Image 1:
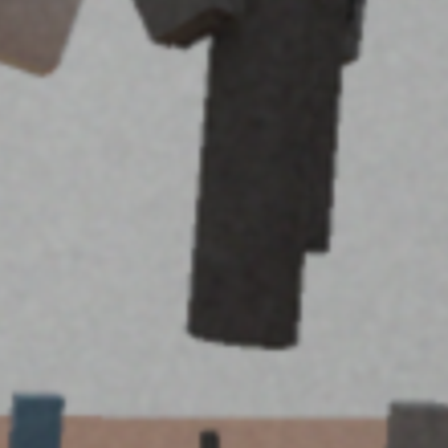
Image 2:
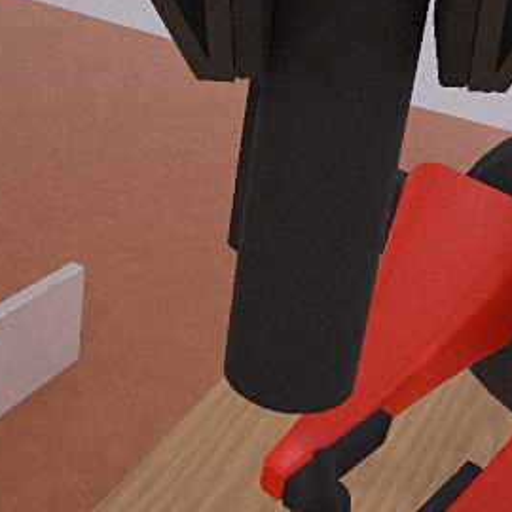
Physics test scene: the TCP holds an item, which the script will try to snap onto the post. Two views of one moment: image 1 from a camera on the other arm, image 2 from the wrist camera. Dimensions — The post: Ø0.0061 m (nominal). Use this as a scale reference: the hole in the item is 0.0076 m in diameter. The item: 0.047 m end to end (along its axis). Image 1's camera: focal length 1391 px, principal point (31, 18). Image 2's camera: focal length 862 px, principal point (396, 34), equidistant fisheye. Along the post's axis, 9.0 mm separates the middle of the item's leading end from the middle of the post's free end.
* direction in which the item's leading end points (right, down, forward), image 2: [-0.18, 0.97, 0.18]
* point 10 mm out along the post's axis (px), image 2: (322, 394)
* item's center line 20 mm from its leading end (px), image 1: (256, 144)
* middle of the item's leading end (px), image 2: (288, 377)
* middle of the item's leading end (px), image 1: (241, 340)
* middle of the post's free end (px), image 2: (322, 455)
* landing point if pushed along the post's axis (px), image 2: (291, 433)
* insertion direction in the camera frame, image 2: [-0.06, 0.87, 0.50]
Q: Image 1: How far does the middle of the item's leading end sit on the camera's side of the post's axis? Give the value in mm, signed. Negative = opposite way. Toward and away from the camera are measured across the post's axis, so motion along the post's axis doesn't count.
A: -0.5
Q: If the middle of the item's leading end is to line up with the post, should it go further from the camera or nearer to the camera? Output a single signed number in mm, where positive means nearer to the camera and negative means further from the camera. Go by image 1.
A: 0.5
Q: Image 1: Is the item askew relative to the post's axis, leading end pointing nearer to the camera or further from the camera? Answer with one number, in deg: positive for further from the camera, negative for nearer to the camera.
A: 18
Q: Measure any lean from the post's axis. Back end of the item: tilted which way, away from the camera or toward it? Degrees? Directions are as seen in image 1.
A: Toward the camera, 18°
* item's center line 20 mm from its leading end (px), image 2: (323, 166)
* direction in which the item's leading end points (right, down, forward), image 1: [-0.09, 0.99, -0.08]
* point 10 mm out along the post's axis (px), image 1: (203, 330)
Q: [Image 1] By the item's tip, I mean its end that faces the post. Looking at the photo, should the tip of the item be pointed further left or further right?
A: It should be pointed further right.
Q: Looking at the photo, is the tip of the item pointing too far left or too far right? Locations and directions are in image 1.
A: It's pointing too far left.
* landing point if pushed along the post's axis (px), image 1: (247, 431)
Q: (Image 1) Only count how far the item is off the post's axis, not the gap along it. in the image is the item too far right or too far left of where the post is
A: too far right
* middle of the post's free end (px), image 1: (209, 431)
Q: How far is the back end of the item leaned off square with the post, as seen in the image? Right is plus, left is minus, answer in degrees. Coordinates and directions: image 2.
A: 9°
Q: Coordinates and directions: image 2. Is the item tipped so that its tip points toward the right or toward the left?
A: Its tip points toward the left.
